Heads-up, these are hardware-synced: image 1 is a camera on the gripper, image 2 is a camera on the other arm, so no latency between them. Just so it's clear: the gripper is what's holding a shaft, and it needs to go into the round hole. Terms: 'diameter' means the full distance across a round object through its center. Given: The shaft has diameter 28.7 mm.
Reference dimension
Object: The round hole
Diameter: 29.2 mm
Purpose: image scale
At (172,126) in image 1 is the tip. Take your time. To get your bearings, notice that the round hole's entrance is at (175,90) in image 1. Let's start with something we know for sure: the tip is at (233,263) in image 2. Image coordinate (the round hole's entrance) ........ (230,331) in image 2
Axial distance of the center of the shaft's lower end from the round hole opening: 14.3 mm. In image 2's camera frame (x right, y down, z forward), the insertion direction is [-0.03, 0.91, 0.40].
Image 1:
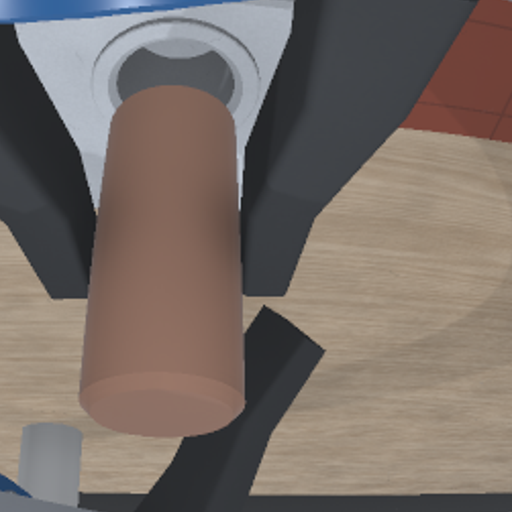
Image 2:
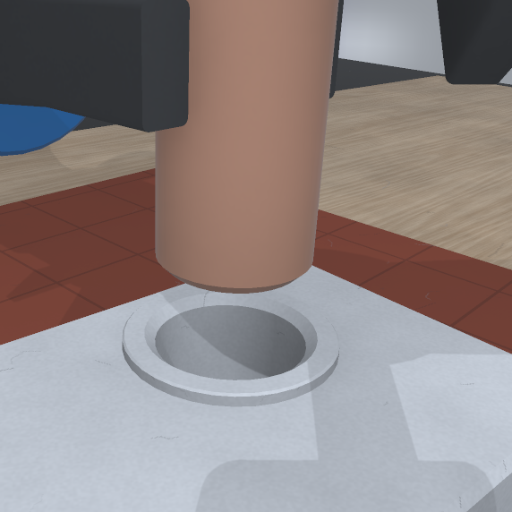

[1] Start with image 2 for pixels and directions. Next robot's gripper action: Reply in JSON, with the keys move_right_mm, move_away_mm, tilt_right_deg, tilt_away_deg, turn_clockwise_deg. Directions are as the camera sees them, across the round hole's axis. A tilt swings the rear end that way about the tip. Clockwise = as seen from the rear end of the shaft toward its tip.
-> {"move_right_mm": 0.1, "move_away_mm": -0.1, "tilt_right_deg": 0, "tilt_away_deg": 0, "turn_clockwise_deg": 0}
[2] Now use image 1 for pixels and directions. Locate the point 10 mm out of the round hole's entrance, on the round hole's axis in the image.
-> (173,115)
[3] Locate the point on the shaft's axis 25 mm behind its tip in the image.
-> (169,205)
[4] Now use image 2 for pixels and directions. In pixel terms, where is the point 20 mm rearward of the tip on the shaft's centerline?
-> (238,157)
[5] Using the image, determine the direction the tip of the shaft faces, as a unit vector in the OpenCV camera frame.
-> [-0.03, 0.92, 0.40]
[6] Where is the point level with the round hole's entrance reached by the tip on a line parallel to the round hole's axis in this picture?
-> (230,331)
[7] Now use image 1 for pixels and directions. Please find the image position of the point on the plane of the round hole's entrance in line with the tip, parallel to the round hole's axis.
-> (175,89)
